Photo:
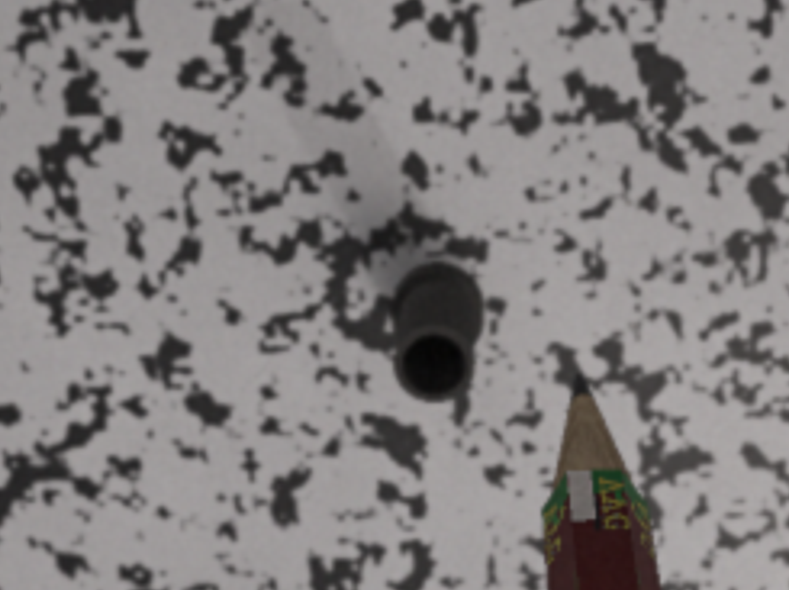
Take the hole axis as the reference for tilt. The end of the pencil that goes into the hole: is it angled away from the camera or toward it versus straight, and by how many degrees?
Toward the camera, 15°
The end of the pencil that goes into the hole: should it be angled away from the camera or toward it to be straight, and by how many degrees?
Away from the camera, 15°
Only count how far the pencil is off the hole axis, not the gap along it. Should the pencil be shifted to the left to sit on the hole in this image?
Yes
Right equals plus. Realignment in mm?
-20.3 mm
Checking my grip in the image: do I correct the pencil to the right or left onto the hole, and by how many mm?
Left, 20.3 mm
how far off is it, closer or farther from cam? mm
closer, 23.8 mm
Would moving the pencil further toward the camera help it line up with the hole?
No
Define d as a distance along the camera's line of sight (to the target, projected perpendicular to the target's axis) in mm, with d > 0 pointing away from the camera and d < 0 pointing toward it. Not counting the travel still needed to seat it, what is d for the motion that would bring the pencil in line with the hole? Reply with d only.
23.8
